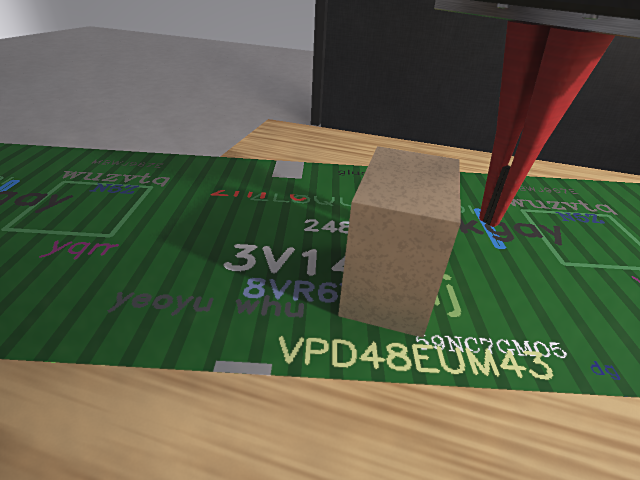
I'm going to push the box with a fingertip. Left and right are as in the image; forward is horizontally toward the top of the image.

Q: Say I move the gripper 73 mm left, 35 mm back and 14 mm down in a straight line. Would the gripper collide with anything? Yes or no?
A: Yes
